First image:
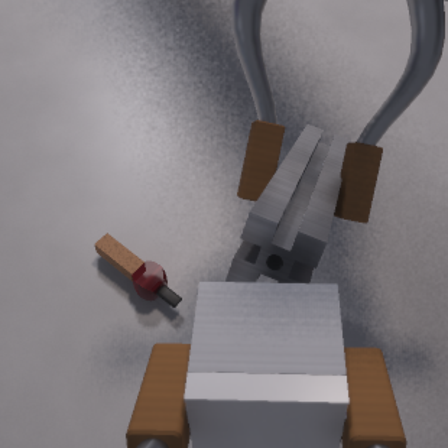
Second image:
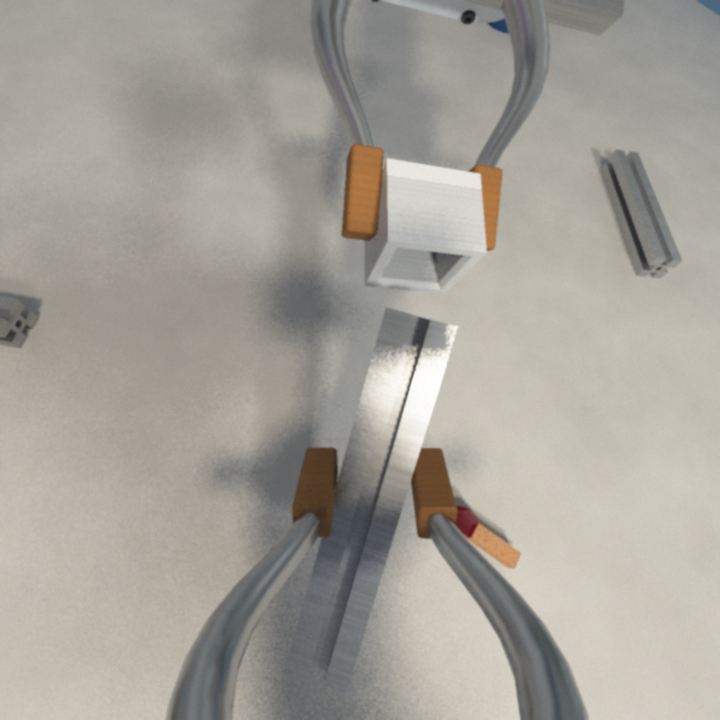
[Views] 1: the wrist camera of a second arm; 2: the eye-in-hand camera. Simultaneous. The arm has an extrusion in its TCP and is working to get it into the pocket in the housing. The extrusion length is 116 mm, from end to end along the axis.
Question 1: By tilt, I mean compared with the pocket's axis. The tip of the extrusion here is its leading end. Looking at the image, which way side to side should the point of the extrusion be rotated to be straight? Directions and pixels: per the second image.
Left
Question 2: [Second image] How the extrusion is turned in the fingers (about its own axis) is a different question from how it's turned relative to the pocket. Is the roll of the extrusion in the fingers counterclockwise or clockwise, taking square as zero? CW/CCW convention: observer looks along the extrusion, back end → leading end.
Counterclockwise
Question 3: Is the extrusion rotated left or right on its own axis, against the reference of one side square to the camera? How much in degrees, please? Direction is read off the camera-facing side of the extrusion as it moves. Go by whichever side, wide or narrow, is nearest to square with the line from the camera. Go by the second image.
2° right
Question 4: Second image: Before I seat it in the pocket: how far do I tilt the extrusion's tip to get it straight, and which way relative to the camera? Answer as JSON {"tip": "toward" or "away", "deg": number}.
{"tip": "away", "deg": 19}
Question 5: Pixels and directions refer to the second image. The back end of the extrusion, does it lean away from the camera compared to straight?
Yes
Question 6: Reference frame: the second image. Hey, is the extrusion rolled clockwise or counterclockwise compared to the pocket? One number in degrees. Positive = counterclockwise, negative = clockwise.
16
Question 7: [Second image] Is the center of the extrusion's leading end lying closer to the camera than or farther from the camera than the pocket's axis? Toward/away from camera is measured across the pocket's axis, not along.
Closer
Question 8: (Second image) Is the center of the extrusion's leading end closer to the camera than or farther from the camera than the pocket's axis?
Closer
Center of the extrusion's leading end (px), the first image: (274, 262)
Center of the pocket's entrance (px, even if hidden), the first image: (267, 323)
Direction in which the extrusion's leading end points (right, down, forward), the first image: [-0.20, 0.29, -0.94]
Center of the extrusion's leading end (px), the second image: (420, 317)
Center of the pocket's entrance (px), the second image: (420, 270)
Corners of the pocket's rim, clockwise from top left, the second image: (398, 250), (465, 258), (438, 287), (380, 281)
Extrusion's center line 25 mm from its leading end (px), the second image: (396, 397)
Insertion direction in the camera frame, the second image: [0.01, -0.97, 0.25]
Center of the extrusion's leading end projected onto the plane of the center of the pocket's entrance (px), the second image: (418, 266)
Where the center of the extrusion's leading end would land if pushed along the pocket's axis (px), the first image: (274, 317)
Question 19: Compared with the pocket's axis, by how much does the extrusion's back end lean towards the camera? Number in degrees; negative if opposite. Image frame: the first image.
-25
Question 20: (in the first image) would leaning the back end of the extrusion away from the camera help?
no
